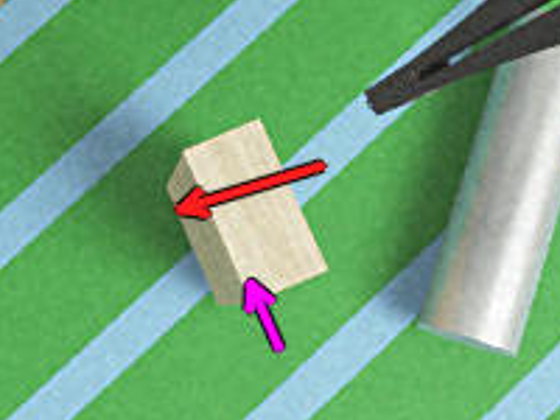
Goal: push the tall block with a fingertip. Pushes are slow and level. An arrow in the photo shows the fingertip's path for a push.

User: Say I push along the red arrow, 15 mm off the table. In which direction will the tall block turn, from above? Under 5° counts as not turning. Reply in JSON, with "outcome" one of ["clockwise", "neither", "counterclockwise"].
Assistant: {"outcome": "counterclockwise"}
